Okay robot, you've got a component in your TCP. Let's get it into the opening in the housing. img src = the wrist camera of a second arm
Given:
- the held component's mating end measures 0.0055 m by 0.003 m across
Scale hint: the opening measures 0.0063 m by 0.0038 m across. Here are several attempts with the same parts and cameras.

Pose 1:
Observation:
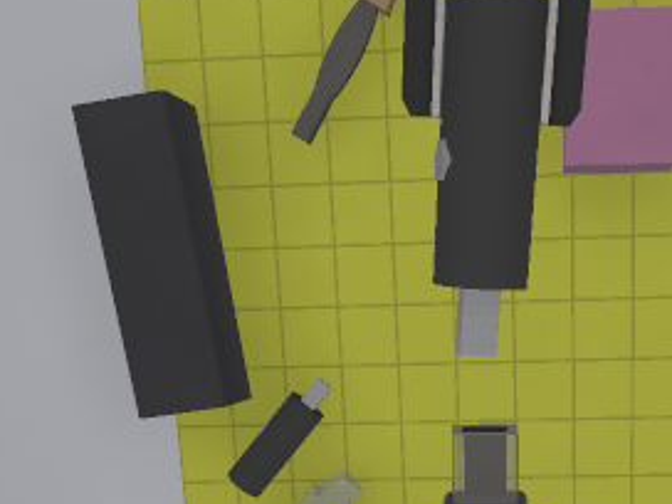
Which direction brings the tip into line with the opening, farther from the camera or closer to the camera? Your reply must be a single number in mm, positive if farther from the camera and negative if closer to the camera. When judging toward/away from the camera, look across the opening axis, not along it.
+1
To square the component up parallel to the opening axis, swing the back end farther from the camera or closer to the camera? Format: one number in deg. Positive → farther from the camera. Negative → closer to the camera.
0
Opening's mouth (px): (484, 429)

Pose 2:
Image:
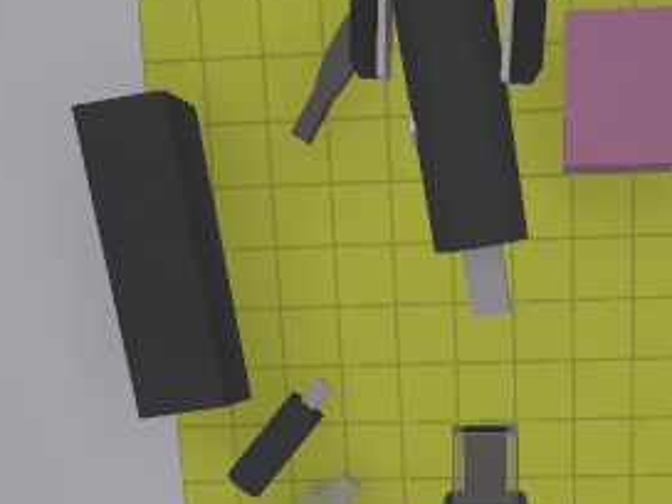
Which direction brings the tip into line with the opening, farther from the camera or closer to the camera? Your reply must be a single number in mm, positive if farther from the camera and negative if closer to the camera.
-1
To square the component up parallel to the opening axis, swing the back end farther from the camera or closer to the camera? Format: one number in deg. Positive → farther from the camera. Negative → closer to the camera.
+1
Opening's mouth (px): (484, 429)

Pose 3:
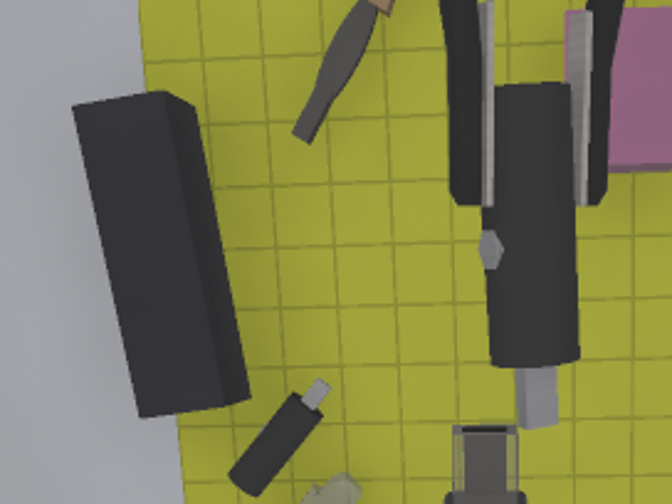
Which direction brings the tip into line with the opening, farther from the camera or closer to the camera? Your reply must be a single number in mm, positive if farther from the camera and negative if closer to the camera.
-1
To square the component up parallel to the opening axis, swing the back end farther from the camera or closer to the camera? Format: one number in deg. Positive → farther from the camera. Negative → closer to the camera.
0
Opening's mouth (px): (484, 429)

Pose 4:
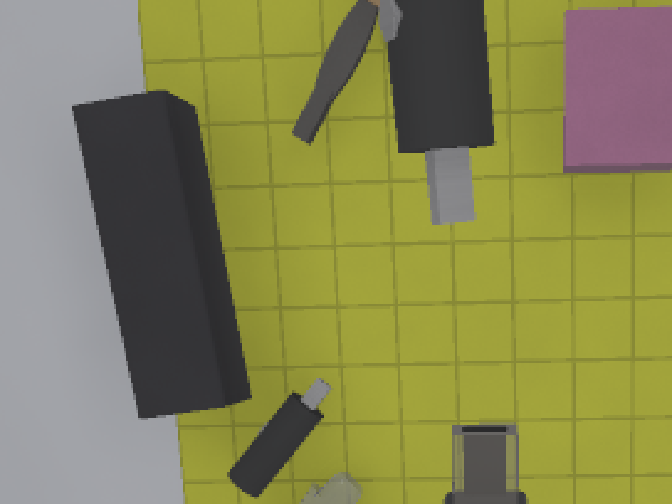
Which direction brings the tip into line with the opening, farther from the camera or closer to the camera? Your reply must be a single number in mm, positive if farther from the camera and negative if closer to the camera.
0
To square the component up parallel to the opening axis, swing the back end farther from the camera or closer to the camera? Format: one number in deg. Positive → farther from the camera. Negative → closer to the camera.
0
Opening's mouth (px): (484, 429)

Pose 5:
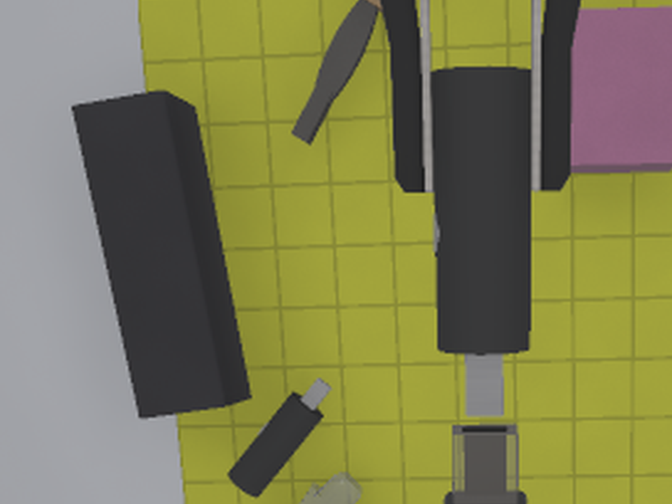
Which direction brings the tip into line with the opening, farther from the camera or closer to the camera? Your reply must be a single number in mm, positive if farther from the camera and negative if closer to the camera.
0
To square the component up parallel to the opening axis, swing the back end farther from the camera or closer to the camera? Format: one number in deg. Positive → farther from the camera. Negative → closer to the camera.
0
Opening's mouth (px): (484, 429)

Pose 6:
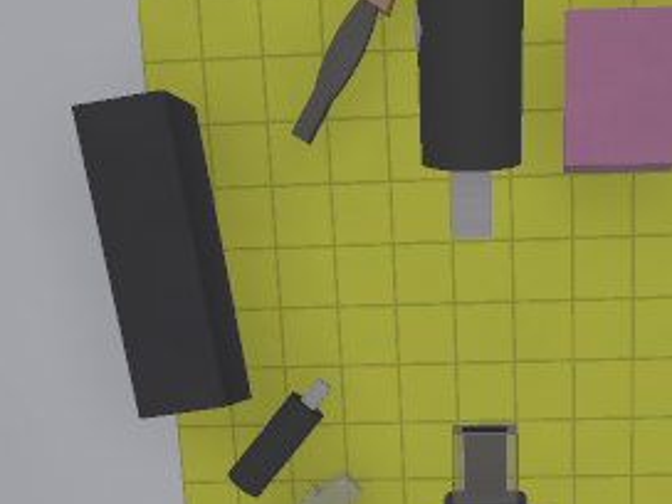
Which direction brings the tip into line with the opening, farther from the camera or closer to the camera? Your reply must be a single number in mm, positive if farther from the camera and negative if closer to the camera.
+1
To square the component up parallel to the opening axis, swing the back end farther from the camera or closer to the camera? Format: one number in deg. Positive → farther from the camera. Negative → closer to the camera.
+11
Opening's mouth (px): (484, 429)

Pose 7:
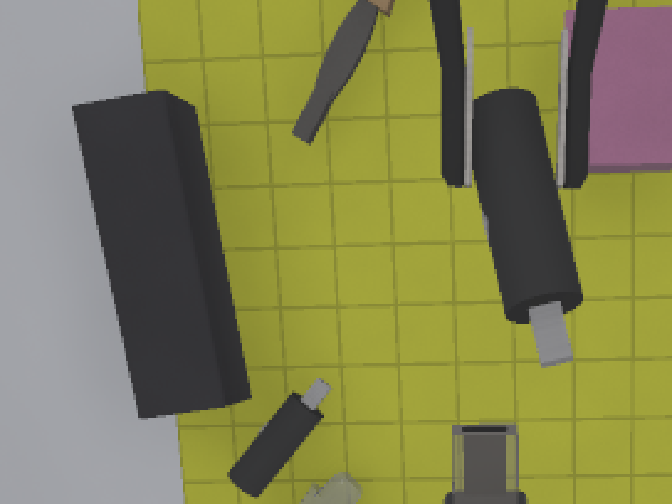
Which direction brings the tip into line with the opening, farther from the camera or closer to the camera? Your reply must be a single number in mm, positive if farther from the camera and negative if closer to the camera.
-22
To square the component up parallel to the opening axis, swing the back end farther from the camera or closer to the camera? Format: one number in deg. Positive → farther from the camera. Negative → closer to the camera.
-27
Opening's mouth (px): (484, 429)

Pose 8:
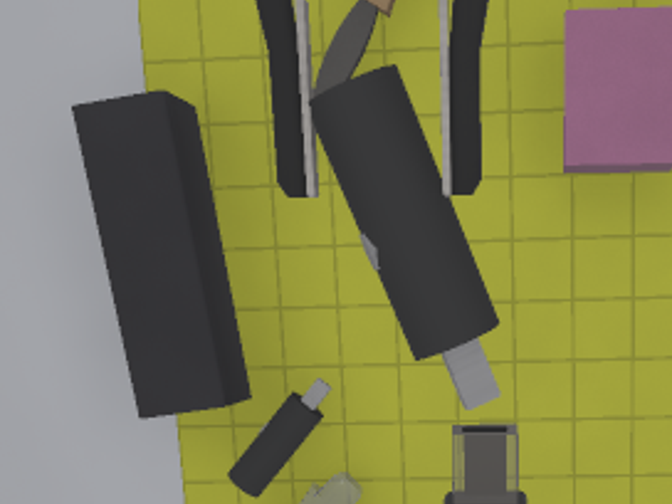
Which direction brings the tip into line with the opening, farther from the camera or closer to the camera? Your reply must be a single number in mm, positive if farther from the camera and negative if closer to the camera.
0
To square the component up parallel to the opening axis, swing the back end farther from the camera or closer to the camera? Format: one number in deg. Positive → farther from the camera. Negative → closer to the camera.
0
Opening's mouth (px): (484, 429)
